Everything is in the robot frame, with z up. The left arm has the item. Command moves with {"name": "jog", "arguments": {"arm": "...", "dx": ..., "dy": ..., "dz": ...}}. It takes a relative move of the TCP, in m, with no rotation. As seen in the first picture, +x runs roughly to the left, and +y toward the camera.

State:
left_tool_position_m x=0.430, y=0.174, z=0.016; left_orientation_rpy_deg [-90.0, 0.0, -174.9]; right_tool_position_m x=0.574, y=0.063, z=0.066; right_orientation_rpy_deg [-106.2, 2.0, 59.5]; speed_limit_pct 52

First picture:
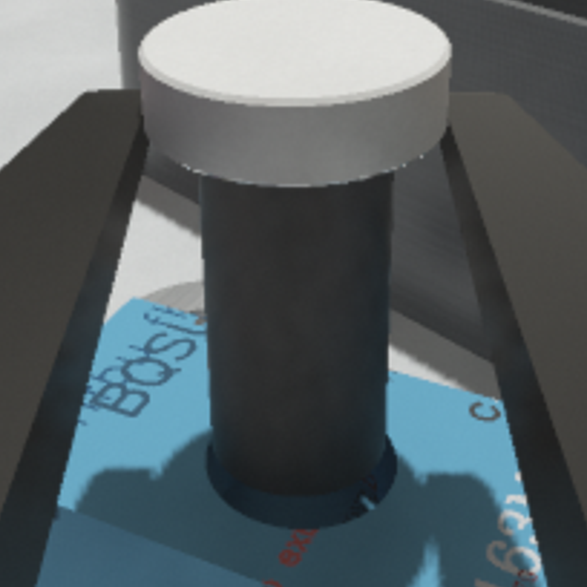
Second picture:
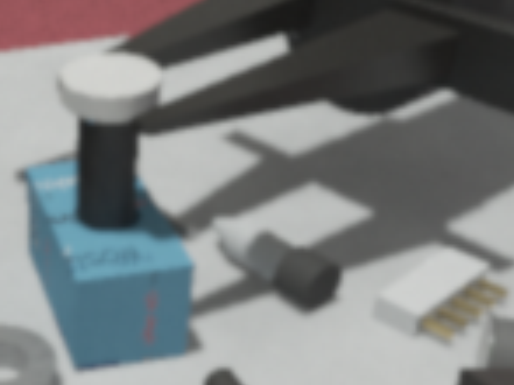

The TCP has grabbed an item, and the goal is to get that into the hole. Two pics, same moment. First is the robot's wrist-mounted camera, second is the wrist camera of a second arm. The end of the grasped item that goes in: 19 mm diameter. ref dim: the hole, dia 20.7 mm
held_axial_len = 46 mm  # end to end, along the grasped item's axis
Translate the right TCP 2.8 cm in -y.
{"name": "jog", "arguments": {"arm": "right", "dx": 0.000, "dy": -0.028, "dz": 0.000}}
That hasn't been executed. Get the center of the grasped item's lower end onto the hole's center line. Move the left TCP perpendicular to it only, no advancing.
{"name": "jog", "arguments": {"arm": "left", "dx": 0.000, "dy": 0.002, "dz": 0.000}}
